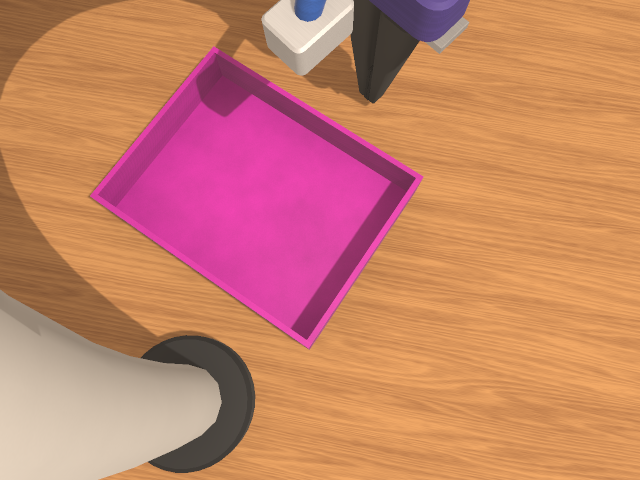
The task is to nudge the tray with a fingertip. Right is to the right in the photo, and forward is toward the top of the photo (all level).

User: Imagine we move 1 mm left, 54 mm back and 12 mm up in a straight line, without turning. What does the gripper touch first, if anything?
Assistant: The tray
